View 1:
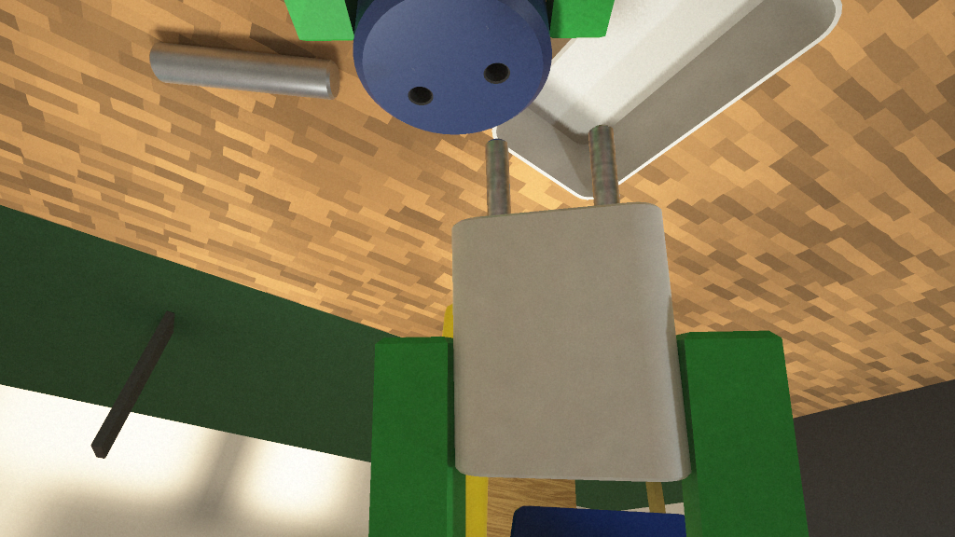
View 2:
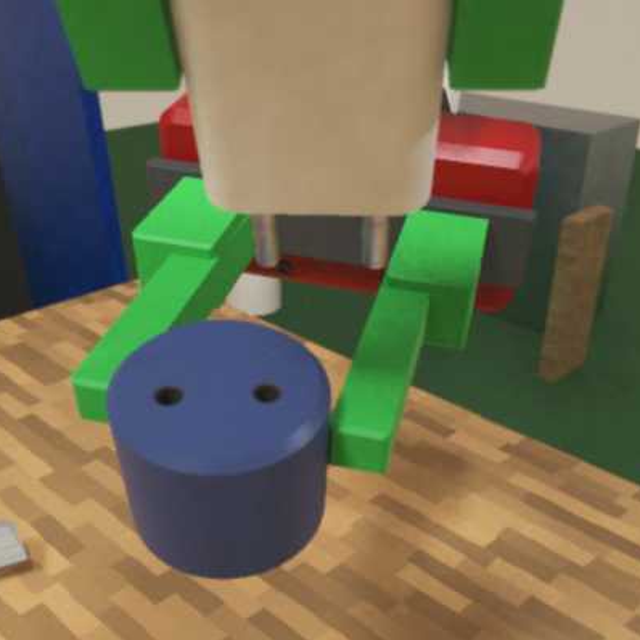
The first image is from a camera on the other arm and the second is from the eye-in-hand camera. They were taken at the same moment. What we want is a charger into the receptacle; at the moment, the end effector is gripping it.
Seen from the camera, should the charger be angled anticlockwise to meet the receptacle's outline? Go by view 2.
Yes
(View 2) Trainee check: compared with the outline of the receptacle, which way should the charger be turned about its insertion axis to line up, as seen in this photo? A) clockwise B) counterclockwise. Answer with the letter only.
B
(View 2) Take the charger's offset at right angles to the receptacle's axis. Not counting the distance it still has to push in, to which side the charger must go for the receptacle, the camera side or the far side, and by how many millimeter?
To the camera side, 7 mm.
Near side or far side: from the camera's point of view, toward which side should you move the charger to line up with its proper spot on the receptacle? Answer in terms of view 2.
Near side
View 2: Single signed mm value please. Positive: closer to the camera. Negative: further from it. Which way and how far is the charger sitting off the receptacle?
-7
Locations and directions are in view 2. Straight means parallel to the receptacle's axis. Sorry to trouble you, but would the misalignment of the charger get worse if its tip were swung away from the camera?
Yes
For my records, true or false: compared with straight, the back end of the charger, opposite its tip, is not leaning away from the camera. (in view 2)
True
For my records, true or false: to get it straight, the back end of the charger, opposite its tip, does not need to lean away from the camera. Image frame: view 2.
False
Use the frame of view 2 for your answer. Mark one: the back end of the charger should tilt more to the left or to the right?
right
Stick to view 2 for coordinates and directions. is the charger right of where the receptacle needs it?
yes
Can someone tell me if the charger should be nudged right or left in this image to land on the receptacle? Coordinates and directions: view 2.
It should be nudged left.
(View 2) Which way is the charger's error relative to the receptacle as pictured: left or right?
Right
